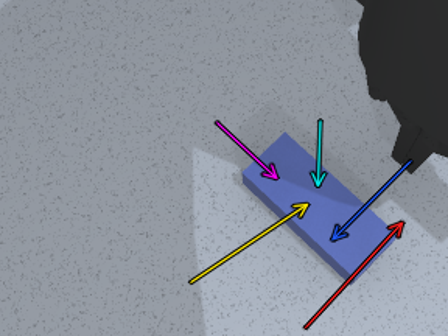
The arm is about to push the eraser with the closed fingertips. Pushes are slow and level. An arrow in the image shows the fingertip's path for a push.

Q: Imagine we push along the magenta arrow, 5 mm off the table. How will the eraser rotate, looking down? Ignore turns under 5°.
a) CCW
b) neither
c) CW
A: b
